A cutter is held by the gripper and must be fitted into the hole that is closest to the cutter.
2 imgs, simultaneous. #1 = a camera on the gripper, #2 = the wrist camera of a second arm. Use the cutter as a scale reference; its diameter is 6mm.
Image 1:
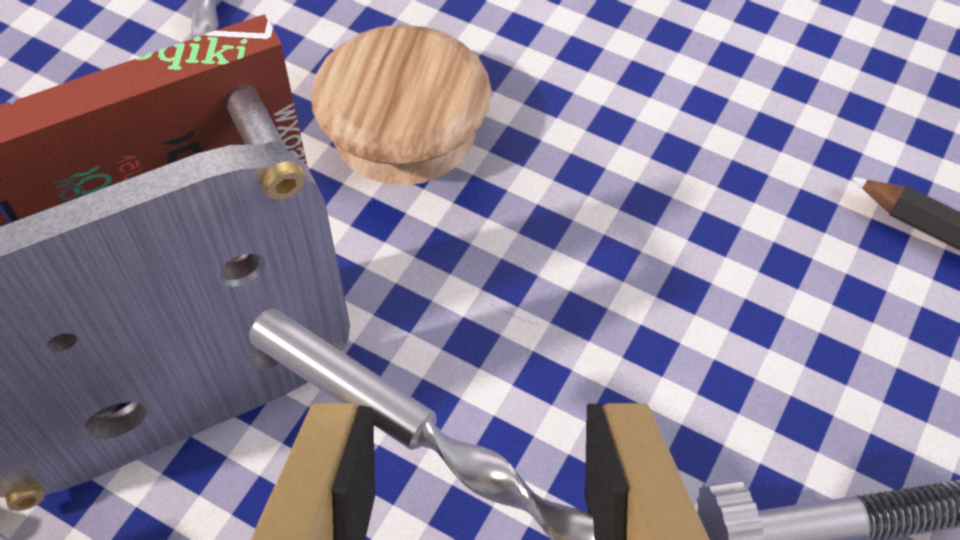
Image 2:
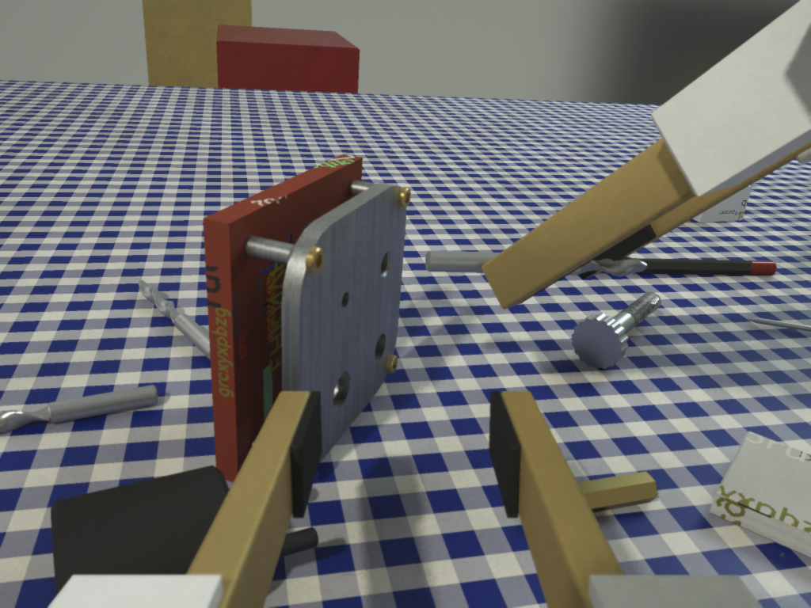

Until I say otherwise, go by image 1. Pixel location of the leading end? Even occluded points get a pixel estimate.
(260,324)

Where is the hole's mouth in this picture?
(241,270)

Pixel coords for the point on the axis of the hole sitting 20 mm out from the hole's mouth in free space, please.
(289,375)

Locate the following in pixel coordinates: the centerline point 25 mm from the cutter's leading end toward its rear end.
(400,416)

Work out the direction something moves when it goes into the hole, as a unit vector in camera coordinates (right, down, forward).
[-0.45, -0.76, 0.47]

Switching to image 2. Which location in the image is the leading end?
(426,261)

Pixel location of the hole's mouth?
(385,264)

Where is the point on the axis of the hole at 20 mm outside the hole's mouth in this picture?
(450,278)

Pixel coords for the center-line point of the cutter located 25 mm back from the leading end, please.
(511,263)

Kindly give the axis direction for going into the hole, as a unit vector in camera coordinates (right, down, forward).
[-0.93, -0.21, 0.29]

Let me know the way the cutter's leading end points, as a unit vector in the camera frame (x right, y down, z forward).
[-0.99, -0.02, -0.16]

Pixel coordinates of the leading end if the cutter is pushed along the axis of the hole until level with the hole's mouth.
(385,252)

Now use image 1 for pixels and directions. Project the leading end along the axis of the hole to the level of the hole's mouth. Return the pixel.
(230,258)

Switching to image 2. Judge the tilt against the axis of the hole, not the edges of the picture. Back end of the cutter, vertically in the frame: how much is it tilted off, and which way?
10°, up

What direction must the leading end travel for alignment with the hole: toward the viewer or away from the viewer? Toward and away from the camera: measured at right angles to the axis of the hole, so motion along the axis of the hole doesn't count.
away

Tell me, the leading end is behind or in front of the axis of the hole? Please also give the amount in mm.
2.4 mm in front

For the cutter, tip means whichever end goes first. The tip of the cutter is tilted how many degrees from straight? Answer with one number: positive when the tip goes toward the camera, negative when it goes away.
+27°
